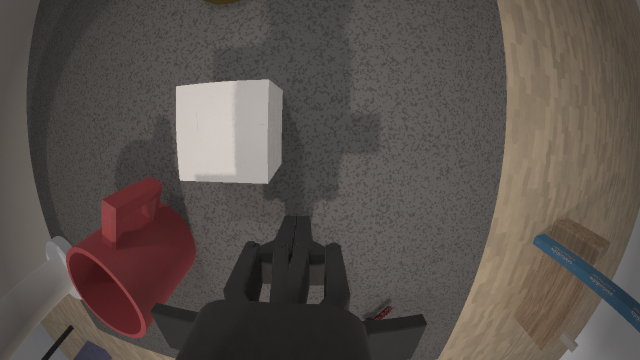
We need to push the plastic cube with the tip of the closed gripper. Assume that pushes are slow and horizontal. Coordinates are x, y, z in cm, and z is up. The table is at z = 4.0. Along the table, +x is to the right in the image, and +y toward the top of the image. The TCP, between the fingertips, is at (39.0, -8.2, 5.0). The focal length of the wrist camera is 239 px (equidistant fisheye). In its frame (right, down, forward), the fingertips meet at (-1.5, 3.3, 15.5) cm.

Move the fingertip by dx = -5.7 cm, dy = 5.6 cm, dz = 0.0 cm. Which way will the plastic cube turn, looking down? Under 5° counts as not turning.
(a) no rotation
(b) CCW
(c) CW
c

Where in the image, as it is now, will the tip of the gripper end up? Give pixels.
(206, 146)
